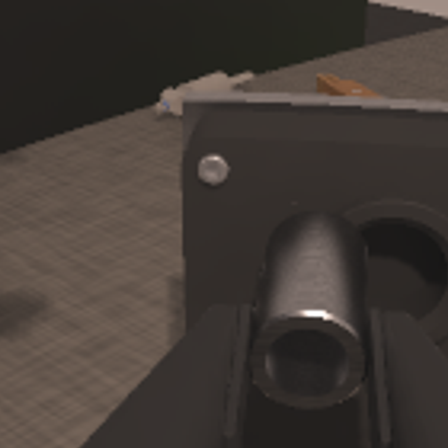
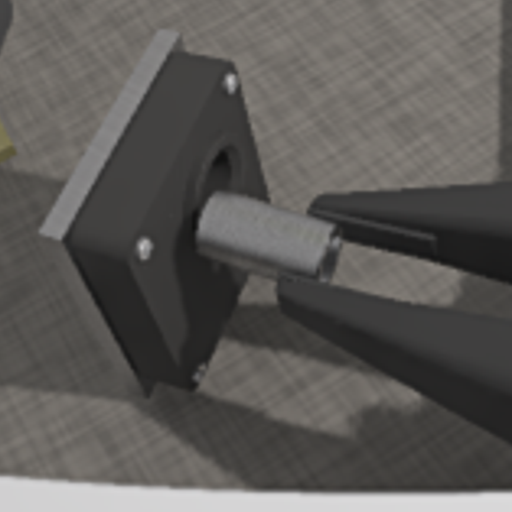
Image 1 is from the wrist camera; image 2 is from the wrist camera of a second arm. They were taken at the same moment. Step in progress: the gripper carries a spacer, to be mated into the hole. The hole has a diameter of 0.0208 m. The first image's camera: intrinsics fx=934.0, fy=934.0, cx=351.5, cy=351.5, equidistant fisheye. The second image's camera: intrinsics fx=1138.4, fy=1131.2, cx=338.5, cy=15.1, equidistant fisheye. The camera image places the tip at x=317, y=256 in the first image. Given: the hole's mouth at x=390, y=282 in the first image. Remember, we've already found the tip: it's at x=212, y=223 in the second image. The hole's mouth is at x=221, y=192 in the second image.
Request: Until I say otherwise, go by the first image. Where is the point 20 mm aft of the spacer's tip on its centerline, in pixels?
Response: x=310, y=323
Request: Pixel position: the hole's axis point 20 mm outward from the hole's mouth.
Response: x=398, y=342
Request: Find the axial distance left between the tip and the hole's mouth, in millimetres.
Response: 5
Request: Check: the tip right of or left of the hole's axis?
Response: left
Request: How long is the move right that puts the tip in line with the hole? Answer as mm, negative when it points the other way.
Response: 12
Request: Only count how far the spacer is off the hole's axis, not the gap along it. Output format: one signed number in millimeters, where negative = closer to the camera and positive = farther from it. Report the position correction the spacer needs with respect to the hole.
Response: 8
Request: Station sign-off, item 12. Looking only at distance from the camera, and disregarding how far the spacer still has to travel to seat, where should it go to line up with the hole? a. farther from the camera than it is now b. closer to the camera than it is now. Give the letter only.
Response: a
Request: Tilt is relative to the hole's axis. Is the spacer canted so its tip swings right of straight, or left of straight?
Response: Right
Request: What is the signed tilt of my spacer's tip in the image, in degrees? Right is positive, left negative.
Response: 2.4°
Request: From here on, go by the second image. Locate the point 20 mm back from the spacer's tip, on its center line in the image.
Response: x=289, y=247
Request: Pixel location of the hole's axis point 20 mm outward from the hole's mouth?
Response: x=295, y=210
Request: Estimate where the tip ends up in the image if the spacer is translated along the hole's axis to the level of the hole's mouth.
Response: x=194, y=218
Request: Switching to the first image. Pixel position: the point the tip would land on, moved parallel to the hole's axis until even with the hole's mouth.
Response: x=317, y=244
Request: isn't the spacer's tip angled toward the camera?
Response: yes
